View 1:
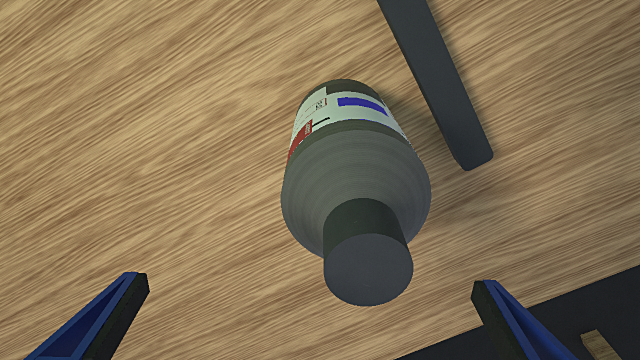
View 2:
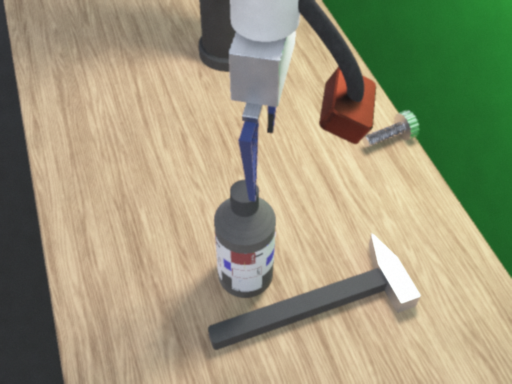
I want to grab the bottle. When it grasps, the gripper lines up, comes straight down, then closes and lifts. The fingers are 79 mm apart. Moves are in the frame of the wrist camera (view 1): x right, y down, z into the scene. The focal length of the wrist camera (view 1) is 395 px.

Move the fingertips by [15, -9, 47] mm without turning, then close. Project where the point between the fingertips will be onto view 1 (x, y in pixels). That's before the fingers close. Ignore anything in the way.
[355, 227]

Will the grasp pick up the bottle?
Yes.

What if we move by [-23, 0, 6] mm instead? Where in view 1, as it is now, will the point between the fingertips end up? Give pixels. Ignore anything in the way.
[224, 279]

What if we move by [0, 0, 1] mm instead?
[311, 284]
